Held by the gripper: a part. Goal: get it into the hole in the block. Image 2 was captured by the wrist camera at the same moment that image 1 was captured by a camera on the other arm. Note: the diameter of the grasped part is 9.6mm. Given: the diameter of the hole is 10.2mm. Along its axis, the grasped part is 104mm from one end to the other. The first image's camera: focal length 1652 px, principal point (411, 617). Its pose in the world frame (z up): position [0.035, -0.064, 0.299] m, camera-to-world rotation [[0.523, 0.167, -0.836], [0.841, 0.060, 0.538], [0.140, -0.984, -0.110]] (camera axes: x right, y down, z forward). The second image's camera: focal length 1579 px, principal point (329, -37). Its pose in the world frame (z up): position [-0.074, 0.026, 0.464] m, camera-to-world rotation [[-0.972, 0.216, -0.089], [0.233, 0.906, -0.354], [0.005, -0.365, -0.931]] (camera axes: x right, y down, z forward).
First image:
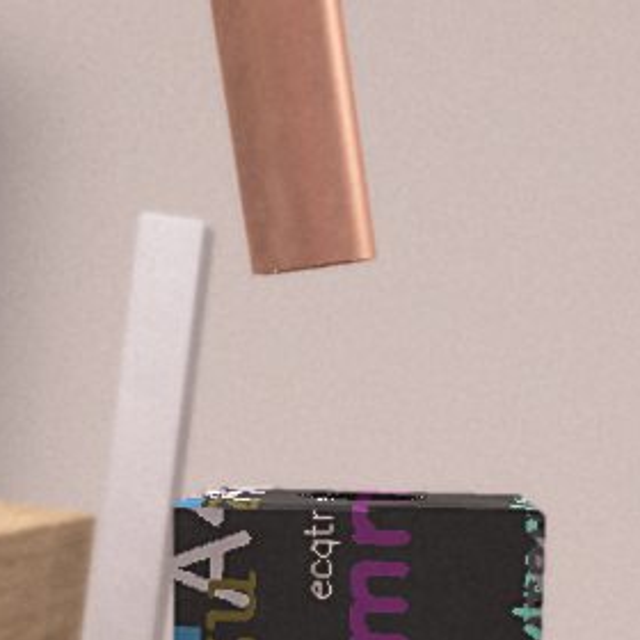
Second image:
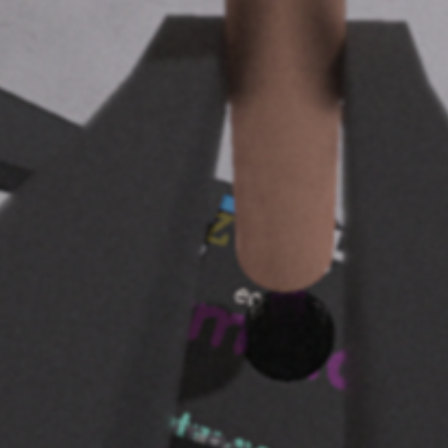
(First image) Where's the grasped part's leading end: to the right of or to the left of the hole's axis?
Left
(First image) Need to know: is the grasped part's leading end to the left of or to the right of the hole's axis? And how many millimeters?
4 mm left
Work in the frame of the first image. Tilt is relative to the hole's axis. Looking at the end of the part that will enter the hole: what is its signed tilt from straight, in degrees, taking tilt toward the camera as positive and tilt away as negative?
-3°
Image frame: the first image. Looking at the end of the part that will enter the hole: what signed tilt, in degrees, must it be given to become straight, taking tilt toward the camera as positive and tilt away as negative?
3°
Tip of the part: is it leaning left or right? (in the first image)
Right.
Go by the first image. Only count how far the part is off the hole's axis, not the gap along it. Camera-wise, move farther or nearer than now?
Farther
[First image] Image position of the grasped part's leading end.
(314, 267)
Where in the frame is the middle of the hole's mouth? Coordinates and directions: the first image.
(361, 496)
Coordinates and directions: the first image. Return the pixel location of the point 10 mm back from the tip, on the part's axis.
(294, 131)
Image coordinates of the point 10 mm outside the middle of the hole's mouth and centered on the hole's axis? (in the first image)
(364, 366)
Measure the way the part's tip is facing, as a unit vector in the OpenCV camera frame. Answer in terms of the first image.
[0.14, 0.97, 0.18]
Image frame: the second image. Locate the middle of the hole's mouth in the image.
(287, 334)
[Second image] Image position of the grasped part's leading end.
(285, 246)
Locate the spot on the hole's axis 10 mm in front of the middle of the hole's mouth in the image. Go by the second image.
(287, 308)
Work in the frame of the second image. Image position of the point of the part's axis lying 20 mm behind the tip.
(285, 139)
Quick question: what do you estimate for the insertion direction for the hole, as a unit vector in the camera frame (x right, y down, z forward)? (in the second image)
[-0.02, 0.47, 0.88]
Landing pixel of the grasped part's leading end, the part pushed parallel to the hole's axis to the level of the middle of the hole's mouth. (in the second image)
(285, 296)
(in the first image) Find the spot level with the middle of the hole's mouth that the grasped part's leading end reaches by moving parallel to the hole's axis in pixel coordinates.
(311, 496)
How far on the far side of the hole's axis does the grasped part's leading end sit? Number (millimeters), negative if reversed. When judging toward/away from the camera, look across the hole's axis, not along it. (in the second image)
4
